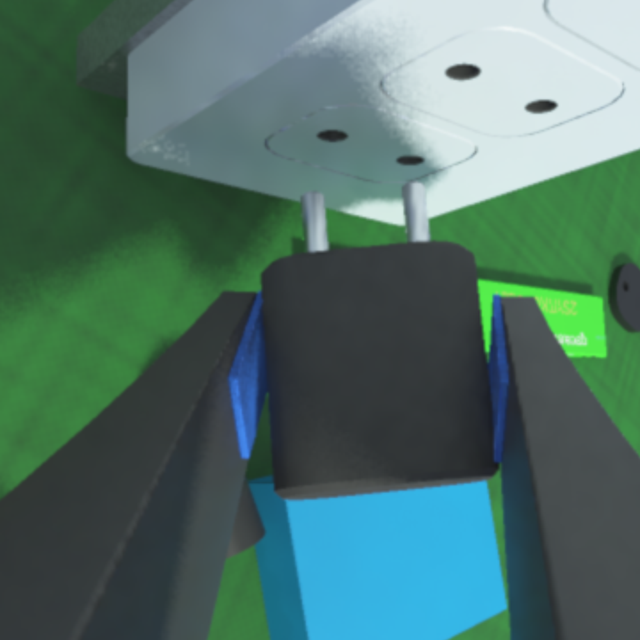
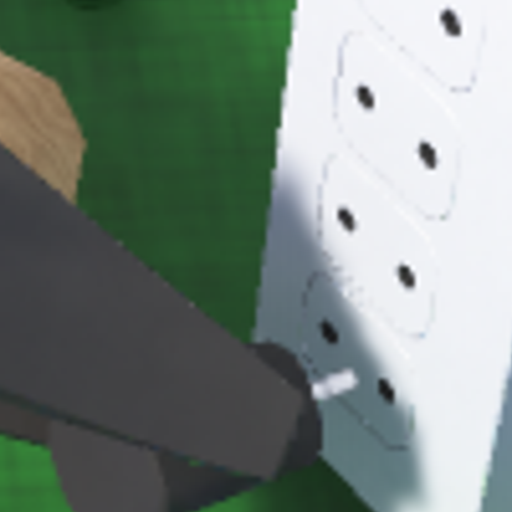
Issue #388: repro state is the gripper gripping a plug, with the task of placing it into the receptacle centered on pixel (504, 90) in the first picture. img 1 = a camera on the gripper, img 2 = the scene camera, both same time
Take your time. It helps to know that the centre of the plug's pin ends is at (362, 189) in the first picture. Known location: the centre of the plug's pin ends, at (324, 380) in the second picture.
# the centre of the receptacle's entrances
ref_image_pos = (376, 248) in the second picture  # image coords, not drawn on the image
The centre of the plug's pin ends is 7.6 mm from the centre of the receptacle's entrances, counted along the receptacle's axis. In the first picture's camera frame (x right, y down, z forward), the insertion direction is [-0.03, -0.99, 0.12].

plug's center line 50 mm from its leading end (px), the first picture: (386, 455)
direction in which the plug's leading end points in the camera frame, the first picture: [-0.10, -0.98, 0.19]
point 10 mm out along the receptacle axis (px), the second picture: (336, 266)
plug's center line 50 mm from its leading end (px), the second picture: (125, 459)
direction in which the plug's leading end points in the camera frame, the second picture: [0.83, -0.28, 0.48]
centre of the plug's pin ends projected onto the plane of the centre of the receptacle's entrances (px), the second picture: (353, 366)
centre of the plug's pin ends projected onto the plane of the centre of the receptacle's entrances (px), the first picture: (361, 151)
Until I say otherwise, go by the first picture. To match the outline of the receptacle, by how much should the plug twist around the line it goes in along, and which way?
Clockwise, 44°.
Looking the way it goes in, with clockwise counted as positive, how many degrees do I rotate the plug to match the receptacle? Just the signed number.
+44
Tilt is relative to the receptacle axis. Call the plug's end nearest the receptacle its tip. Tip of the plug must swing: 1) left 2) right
2
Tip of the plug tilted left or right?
Left
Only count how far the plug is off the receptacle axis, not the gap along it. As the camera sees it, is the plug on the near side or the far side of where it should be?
the far side
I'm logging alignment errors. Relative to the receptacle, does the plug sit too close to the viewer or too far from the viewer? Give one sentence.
It sits too far from the viewer.
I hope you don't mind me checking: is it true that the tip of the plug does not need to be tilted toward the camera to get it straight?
No
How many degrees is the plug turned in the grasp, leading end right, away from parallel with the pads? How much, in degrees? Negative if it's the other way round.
-7
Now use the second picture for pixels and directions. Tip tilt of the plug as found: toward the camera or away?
As found, the tip is tilted 5° away from the camera.
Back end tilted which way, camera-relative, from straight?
Toward the camera.
